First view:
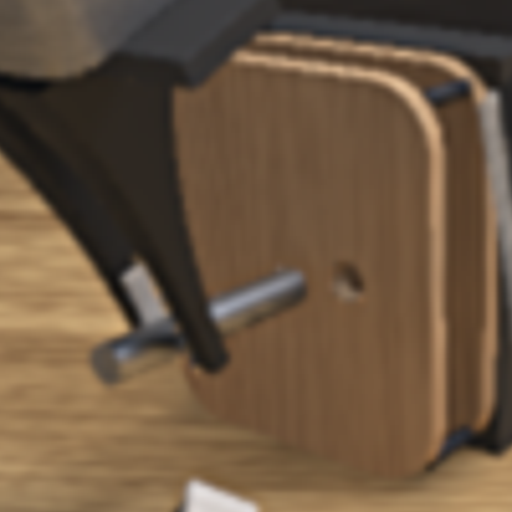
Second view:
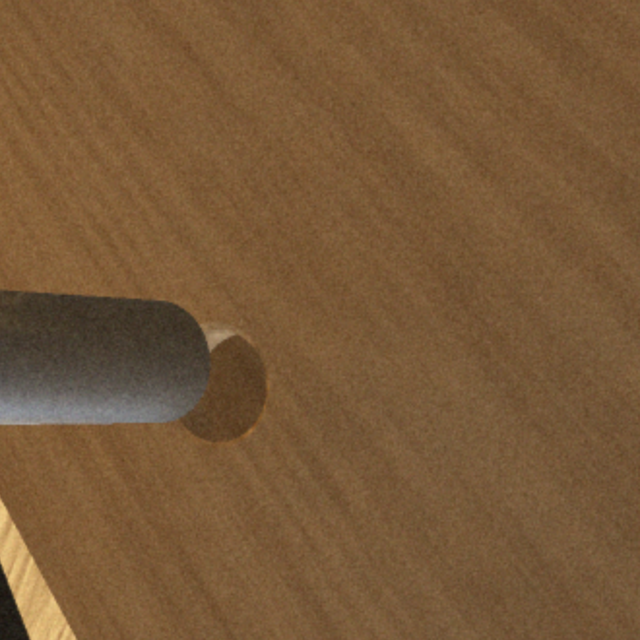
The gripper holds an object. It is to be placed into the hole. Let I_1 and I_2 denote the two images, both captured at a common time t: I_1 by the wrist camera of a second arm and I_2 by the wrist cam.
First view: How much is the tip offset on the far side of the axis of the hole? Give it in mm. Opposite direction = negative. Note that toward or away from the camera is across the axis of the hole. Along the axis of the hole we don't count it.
2.8

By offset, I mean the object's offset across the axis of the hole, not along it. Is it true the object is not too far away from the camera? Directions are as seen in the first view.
No

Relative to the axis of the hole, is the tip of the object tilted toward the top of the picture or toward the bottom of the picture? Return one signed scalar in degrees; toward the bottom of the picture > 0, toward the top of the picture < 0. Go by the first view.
1.3

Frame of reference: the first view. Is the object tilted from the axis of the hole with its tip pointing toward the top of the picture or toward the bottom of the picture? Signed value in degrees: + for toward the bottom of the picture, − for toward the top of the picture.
1.3

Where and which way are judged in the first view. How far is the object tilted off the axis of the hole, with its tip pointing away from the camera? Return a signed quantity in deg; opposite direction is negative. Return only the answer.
2.5

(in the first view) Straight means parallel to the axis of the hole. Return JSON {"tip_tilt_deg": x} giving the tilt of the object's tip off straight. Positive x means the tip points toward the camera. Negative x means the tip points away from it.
{"tip_tilt_deg": -2.5}

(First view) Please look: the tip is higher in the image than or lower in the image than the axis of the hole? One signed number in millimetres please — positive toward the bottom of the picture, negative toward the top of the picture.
-4.6

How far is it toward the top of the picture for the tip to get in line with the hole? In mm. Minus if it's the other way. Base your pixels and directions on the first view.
-4.6
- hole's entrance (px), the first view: (346, 282)
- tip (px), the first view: (291, 286)
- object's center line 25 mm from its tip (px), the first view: (220, 316)
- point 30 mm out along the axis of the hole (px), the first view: (263, 322)
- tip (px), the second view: (157, 361)
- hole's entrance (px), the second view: (212, 385)
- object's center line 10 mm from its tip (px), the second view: (69, 358)
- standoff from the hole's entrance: 14.5 mm
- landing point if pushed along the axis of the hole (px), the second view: (269, 372)
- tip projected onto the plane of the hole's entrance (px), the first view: (330, 268)

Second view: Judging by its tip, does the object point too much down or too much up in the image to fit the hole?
up

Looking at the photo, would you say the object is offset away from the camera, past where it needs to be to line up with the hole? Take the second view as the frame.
No

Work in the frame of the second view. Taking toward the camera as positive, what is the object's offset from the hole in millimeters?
5.2 mm
